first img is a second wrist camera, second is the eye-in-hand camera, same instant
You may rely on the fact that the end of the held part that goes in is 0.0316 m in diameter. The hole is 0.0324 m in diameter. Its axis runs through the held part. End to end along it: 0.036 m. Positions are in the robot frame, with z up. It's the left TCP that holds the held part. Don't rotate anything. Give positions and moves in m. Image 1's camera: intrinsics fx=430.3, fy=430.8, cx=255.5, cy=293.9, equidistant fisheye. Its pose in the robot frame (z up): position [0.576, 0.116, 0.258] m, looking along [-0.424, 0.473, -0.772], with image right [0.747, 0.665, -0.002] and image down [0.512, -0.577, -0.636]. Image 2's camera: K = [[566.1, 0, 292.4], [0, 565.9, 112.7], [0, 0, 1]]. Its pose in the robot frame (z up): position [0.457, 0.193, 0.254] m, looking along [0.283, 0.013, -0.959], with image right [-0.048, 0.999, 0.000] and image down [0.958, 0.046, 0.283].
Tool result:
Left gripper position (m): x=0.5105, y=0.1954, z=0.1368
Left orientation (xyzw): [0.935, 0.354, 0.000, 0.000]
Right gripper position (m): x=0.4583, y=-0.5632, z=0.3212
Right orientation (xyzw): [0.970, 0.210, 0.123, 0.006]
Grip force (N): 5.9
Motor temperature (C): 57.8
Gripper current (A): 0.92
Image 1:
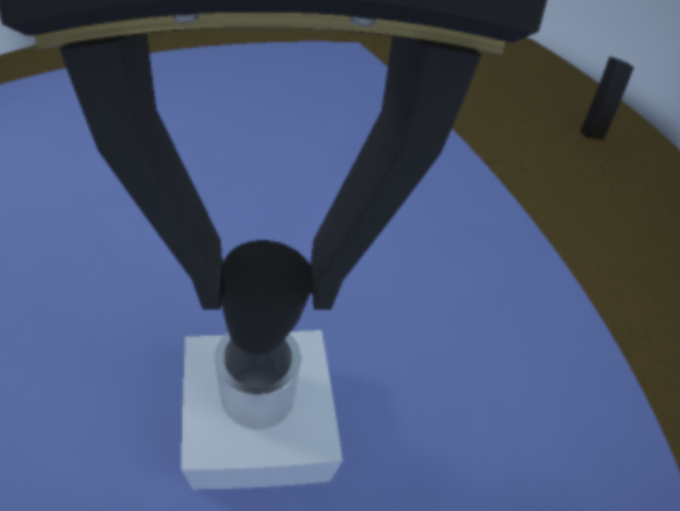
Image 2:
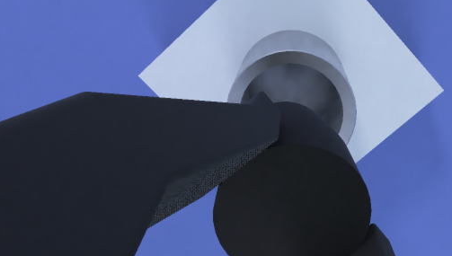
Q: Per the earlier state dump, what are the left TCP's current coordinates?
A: x=0.5105, y=0.1954, z=0.1368
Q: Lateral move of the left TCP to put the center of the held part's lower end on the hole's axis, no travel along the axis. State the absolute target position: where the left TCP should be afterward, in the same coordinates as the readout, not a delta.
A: x=0.5096, y=0.1972, z=0.1368
